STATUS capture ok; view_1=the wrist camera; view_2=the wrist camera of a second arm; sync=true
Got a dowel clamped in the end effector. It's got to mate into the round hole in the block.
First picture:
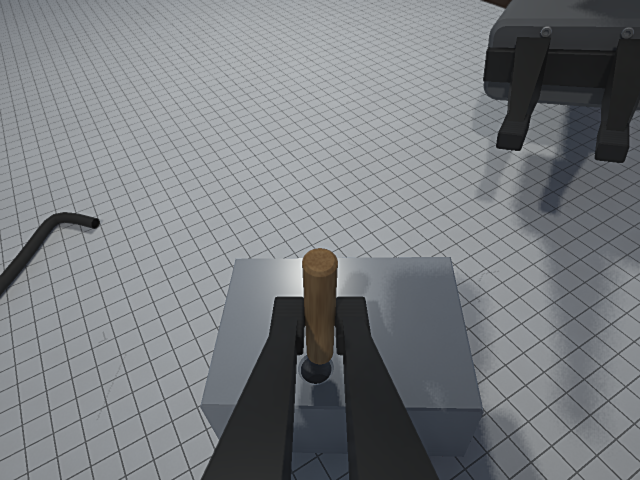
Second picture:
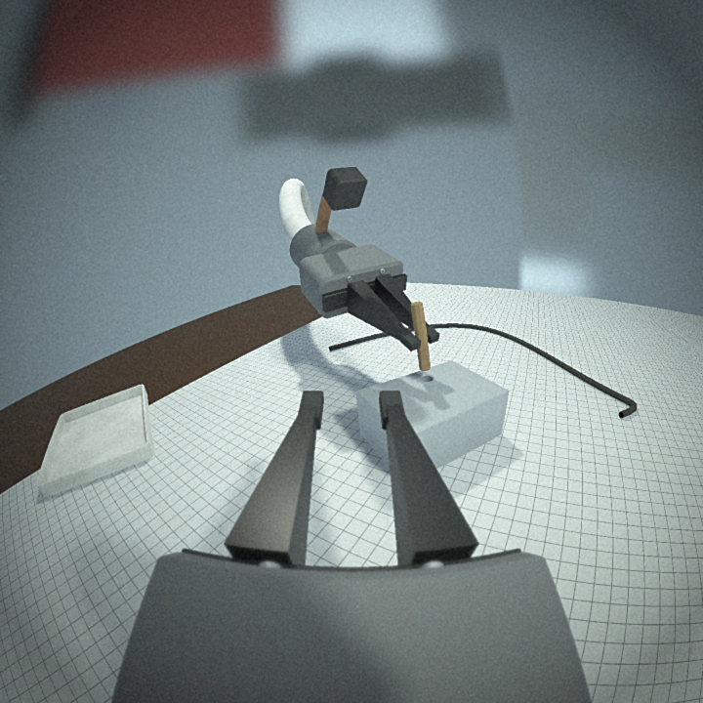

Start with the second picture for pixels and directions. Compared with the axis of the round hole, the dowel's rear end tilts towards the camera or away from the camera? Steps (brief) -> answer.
If it were straight, the dowel would be seen about 64° from end-on
It's seen about 66° from end-on
Its rear end leans 66 - 64 = 2° away from the camera, so its lower end points towards the camera
=> away

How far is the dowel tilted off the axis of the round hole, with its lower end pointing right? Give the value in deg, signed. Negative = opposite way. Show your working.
Lower end at (425, 369)
50 mm back along its center line: (416, 306)
If it were straight, that would be at (424, 306)
The difference has a component of 7.4 px left
At about 1.38 px/mm, that's 7.4 / 1.38 = 5.4 mm
Its rear end leans asin(5.4 / 50) = 6° that way, so its lower end points right
=> 6

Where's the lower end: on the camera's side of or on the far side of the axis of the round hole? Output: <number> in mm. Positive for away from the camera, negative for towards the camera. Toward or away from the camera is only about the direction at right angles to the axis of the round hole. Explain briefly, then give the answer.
The second picture: lower end at (425, 369), round hole at (426, 378)
The first picture: lower end at (319, 352), round hole at (315, 368)
Let g be the gap along the axis, d the offset away from the second picture's camera, and s the offset to the right in the second picture
s ≈ -1.0 mm
In the second picture it looks 6.8 mm out along the axis: 0.89 g + 0.47 d = 6.8
In the first picture it looks 4.7 mm out along the axis: 0.49 g - 0.6 d + 0.64 s = 4.7
Solving: g = 8.6 mm, d = -1.9 mm
=> -1.9
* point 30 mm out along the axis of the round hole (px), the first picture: (309, 319)
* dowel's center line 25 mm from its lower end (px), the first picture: (319, 315)
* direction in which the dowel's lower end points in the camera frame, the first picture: [0.00, 0.64, 0.77]
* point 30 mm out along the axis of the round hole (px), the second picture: (426, 342)
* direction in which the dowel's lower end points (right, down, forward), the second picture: [0.19, 0.93, 0.32]
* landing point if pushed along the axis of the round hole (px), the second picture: (425, 379)
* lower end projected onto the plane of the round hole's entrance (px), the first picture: (321, 365)

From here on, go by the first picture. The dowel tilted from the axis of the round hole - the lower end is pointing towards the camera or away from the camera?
away

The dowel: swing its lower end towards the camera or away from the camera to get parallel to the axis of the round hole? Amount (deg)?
6° towards
